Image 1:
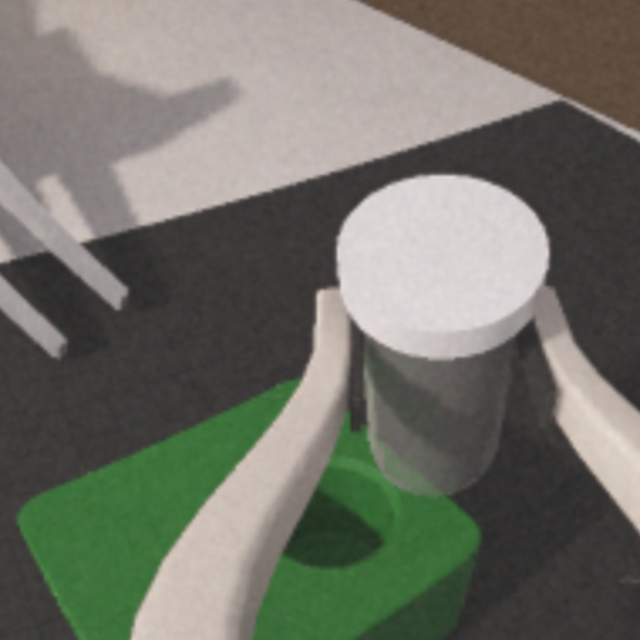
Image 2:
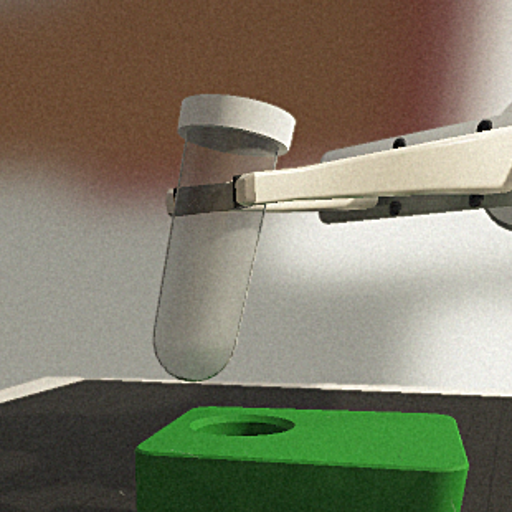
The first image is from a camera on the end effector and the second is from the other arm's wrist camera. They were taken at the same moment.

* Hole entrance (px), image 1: (330, 509)
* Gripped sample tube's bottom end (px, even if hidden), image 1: (432, 461)
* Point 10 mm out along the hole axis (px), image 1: (330, 485)
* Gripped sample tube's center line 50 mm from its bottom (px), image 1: (439, 336)
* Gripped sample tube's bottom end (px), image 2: (186, 380)
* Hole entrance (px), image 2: (241, 424)
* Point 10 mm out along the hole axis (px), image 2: (243, 391)
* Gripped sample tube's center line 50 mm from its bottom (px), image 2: (219, 208)
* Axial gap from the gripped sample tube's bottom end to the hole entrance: 11.6 mm
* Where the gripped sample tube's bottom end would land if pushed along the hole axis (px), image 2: (186, 416)
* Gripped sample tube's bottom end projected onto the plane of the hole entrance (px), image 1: (428, 490)
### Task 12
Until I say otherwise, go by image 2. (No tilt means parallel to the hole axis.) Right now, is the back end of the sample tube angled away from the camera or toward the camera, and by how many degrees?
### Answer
Away from the camera, 3 degrees
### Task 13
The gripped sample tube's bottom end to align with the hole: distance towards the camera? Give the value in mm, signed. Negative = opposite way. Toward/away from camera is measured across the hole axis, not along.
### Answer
14.5
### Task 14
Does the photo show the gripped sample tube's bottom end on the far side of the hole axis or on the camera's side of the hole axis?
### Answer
Far side
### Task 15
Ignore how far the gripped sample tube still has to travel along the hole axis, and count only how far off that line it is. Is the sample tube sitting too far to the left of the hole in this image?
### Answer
Yes
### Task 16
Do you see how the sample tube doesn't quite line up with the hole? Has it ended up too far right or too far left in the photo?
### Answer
It's ended up too far left.
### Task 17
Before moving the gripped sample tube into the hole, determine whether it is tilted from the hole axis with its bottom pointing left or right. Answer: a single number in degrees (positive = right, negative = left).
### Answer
-11
